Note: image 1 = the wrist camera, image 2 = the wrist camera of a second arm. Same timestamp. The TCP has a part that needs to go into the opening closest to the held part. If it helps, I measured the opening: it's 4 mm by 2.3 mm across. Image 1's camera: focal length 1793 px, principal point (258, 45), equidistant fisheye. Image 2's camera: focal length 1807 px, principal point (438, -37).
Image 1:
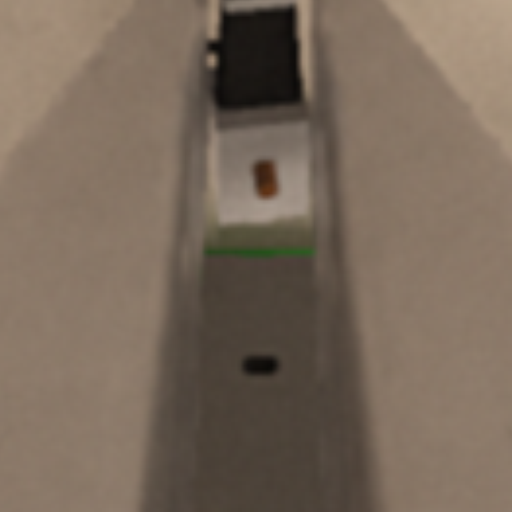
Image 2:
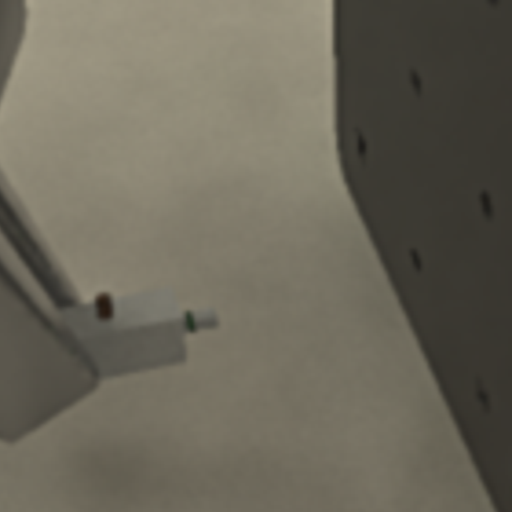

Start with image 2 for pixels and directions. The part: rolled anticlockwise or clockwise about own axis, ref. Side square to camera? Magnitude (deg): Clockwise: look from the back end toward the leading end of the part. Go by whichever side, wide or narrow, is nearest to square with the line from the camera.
Unclear from this view: somewhere between 86.0° clockwise and 25.0° clockwise. I'd look again from closer, or from another side.

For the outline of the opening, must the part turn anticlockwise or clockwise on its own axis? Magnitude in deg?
Unclear from this view: somewhere between 15.0° clockwise and 14.0° anticlockwise. I'd look again from closer, or from another side.

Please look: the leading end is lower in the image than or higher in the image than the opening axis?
Lower

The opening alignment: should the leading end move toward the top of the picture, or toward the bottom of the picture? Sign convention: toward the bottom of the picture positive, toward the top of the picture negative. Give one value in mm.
-2.3

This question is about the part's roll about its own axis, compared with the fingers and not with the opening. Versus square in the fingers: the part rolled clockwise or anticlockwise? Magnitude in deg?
Can't tell exactly from this view: somewhere between 16.0° clockwise and 13.0° anticlockwise. I'd look again from closer, or from another side.

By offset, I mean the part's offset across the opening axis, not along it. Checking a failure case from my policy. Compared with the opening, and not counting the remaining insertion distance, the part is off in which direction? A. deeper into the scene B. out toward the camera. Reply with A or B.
A

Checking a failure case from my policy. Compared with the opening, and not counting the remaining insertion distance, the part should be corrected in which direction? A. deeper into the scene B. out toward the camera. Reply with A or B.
B

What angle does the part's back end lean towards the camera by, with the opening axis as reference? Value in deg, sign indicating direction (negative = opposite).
-0.3
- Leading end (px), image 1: (258, 214)
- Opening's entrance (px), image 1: (260, 365)
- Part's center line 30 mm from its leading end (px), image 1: (258, 23)
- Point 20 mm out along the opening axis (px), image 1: (260, 277)
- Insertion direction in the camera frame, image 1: [0.00, 0.58, 0.82]
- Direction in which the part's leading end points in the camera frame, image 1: [0.00, 0.58, 0.81]
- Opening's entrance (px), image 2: (416, 260)
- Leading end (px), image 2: (216, 316)
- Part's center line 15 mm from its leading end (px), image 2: (99, 339)
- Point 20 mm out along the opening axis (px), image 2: (268, 288)
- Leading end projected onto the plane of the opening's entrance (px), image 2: (416, 278)
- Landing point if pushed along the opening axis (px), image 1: (258, 340)
